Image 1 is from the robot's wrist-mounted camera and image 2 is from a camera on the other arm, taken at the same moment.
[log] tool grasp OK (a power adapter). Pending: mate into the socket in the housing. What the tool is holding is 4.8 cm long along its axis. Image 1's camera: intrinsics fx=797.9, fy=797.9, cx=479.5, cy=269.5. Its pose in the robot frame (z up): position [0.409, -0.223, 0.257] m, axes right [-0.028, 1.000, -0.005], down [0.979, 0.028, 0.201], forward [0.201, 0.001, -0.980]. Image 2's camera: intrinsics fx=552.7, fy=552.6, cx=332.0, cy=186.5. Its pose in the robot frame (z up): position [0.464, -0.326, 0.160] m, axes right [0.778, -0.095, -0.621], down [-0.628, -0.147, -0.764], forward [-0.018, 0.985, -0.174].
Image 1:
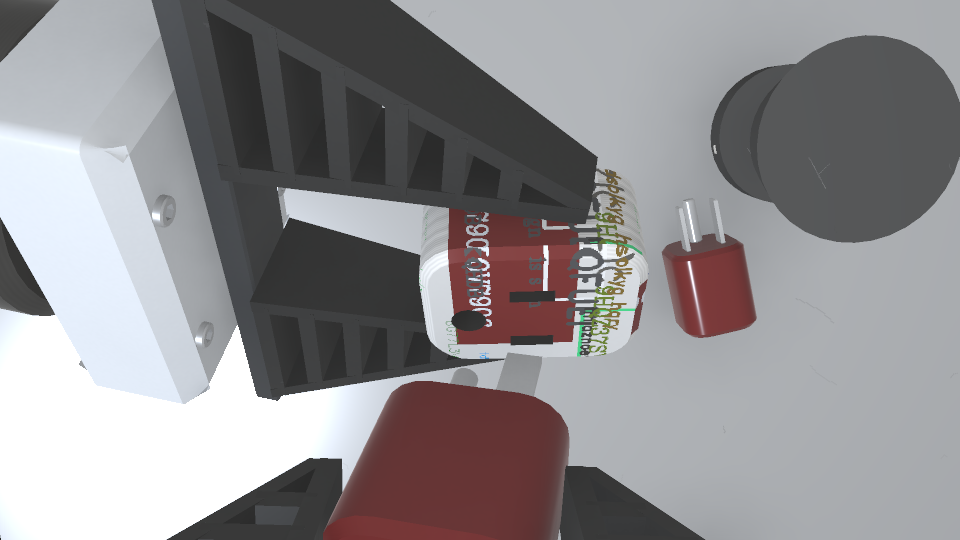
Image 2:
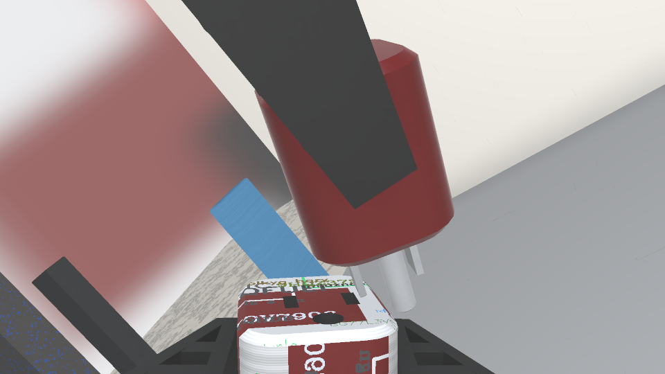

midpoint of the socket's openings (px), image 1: [502, 319]
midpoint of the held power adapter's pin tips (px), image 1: [497, 380]
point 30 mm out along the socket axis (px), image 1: [506, 481]
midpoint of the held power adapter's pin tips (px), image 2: [395, 291]
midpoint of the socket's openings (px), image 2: [323, 308]
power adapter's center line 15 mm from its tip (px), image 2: [376, 228]
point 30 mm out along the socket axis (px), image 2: [322, 160]
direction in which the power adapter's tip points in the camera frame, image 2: [0.29, 0.89, 0.36]
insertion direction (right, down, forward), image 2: [0.01, 0.99, 0.13]
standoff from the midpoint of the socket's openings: 3.1 mm
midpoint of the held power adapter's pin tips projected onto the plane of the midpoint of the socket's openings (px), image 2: [395, 306]
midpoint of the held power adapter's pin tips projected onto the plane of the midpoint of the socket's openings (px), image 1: [496, 366]
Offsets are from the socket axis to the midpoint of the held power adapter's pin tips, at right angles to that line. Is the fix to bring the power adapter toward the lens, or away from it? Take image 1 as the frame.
Toward the lens, 14.6 mm.
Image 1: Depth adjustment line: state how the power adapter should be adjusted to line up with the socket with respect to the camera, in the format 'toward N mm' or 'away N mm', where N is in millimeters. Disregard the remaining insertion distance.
toward 14.6 mm
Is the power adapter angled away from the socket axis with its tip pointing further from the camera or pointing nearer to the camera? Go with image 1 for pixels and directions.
further
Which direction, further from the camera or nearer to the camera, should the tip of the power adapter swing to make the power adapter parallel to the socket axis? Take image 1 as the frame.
nearer
